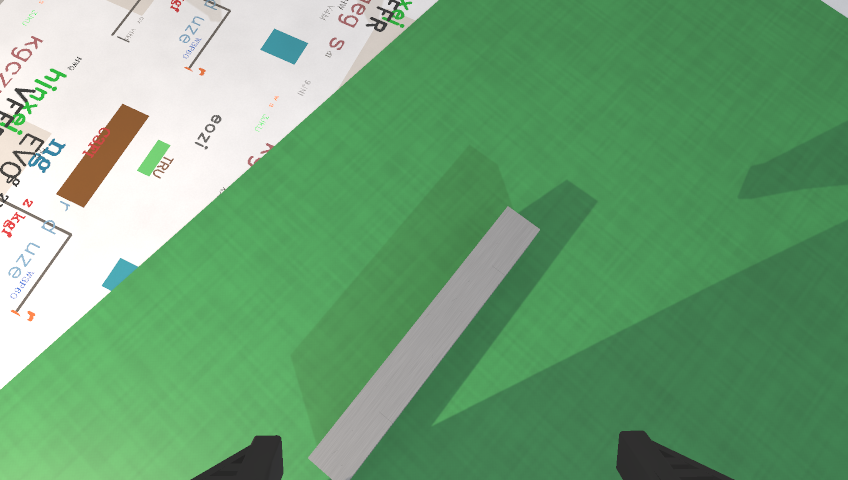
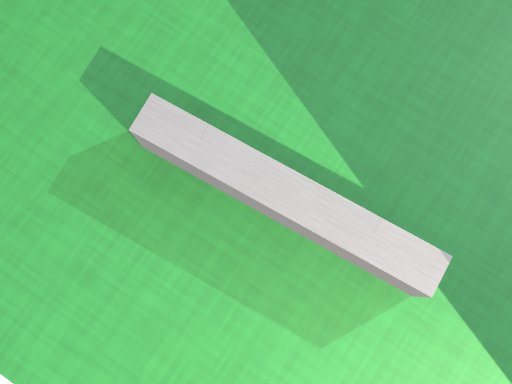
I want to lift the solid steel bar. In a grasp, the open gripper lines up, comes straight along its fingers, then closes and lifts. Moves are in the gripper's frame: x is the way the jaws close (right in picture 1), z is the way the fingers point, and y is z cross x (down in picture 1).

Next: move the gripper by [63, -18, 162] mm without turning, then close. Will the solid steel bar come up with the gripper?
No.

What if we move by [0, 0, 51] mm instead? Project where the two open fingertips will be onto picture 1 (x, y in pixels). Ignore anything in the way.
[317, 360] and [559, 358]

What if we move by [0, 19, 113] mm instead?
[341, 340] and [519, 338]
